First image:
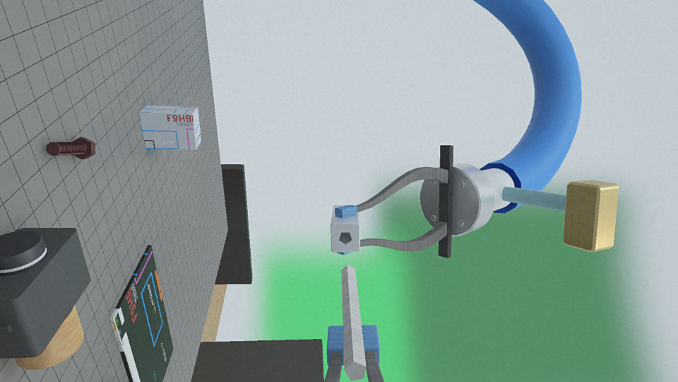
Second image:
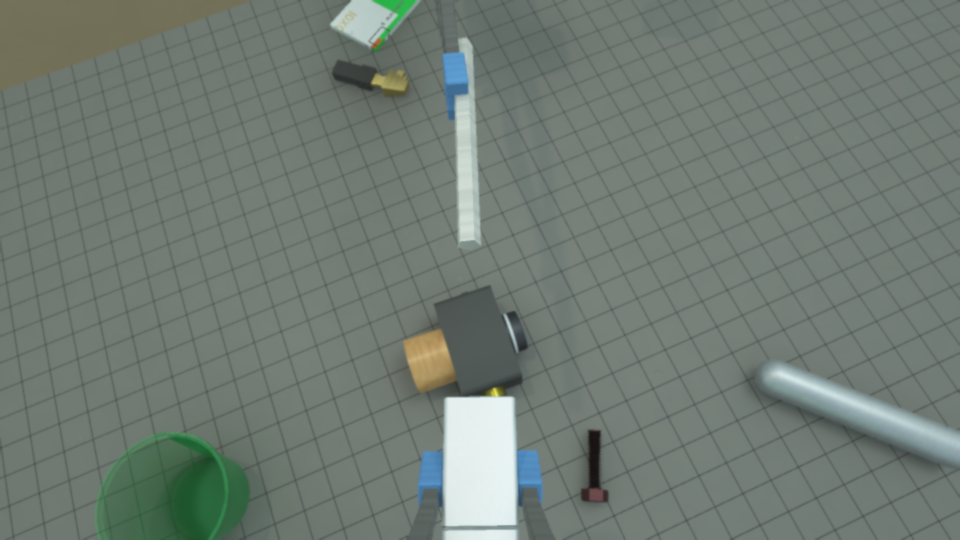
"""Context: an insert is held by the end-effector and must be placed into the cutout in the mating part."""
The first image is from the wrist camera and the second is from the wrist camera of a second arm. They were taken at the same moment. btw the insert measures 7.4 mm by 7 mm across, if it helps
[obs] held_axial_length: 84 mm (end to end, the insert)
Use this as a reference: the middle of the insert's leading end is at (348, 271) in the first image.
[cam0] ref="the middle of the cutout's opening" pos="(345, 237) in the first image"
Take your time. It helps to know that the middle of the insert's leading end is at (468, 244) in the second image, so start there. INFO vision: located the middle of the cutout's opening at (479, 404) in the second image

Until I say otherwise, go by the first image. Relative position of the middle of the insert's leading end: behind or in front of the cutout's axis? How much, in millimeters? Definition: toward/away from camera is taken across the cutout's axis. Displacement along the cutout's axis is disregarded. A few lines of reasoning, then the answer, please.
The first image: tip at (348, 271), cutout at (345, 237)
The second image: tip at (468, 244), cutout at (479, 404)
Let g be the gap along the axis, d the offset away from the first image's camera, and s the offset to the right in the first image
s ≈ 1.8 mm
In the first image it looks 17.3 mm out along the axis: 0.29 g + 0.96 d - 0.01 s = 17.3
In the second image it looks 49.5 mm out along the axis: 0.97 g - 0.01 d + 0.22 s = 49.5
Solving: g = 50.7 mm, d = 2.7 mm
Answer: behind, 2.7 mm
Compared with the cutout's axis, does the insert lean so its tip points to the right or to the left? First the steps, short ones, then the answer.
Tip at (348, 271)
50 mm back along its center line: (352, 319)
If it were straight, that would be at (348, 315)
The difference has a component of 3.3 px to the right
At about 2.44 px/mm, that's 3.3 / 2.44 = 1.4 mm
Its back end leans asin(1.4 / 50) = 2° that way, so its tip points to the left
Answer: left
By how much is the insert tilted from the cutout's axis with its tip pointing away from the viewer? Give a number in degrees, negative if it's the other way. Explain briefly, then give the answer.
Tip at (348, 271)
50 mm back along its center line: (352, 319)
If it were straight, that would be at (348, 315)
The difference has a component of 3.4 px away from the viewer
At about 2.27 px/mm, that's 3.4 / 2.27 = 1.5 mm
Its back end leans asin(1.5 / 50) = 2° that way, so its tip points toward the viewer
Answer: -2
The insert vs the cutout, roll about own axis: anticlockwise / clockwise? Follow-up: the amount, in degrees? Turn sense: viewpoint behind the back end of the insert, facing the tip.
clockwise, 27°
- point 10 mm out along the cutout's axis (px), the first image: (345, 242)
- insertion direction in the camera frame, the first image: [0.01, -0.18, 0.98]
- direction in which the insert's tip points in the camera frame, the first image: [-0.02, -0.21, 0.98]
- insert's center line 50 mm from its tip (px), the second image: (464, 118)
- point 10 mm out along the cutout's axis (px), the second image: (479, 370)
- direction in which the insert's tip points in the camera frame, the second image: [0.04, 0.91, -0.41]
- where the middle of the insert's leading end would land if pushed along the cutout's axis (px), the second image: (468, 403)
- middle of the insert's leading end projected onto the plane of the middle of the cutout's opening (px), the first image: (348, 242)
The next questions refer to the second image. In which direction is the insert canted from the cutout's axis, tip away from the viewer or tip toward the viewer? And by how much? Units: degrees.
away, 1°
